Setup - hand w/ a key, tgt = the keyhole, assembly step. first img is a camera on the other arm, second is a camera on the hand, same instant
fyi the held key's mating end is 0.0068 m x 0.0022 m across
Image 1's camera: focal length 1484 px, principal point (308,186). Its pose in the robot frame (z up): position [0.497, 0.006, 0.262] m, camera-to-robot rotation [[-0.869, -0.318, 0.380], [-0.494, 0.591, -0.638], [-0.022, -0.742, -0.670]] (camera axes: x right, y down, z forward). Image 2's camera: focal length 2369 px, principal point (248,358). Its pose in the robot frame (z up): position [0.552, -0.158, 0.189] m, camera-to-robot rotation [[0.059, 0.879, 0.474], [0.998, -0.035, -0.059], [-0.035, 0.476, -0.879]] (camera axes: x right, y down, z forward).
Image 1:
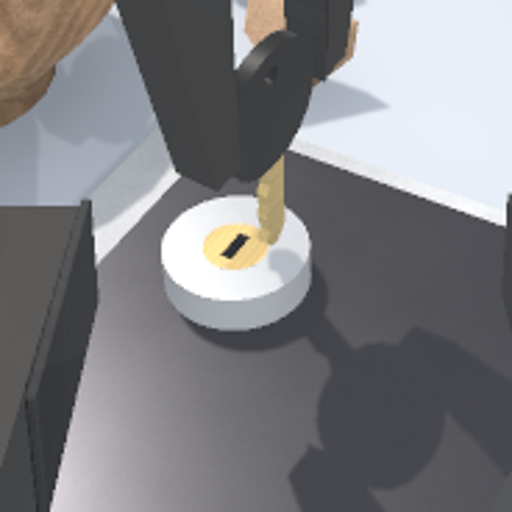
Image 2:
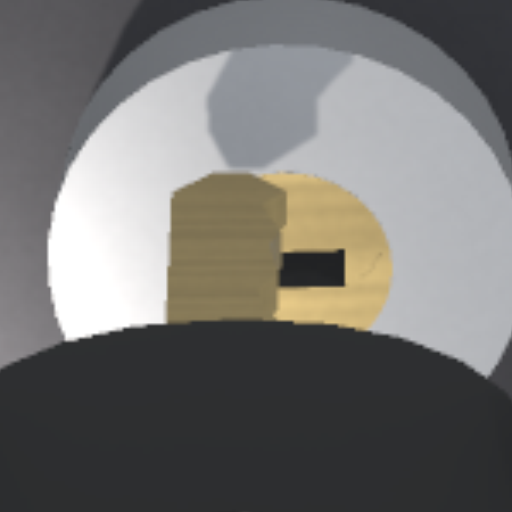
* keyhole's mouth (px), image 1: (235,246)
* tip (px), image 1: (270,240)
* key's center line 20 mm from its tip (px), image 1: (268,167)
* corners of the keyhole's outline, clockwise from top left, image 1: (239,233), (250,237), (231,259), (220,255)
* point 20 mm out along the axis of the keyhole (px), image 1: (229,168)
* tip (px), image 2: (231,189)
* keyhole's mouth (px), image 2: (286,269)
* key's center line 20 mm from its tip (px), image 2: (233,335)
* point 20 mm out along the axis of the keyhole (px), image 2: (278,437)
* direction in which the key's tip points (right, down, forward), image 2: [-0.01, -0.43, 0.90]
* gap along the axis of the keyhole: 2.1 mm
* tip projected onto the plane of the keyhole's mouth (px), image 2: (232,175)
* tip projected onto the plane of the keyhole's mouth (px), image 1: (271,248)
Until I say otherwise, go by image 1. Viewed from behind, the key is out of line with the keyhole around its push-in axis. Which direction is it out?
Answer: Clockwise
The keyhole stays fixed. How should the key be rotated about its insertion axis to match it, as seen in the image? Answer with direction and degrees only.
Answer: counterclockwise 3 degrees
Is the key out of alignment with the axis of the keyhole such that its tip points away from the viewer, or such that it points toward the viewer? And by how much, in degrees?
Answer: 4° away
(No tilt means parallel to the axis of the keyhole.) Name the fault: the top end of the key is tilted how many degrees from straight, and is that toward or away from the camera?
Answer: 4 degrees toward the camera
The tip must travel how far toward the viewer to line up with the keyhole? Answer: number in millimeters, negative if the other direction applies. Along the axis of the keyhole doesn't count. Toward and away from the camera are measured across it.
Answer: -1.2
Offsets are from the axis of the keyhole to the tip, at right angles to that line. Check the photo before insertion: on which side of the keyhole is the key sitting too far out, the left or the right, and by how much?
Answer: The right, 6.9 mm
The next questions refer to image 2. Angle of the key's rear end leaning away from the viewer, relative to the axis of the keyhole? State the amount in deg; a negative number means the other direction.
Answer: -3
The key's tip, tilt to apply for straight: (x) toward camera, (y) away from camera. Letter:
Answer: x
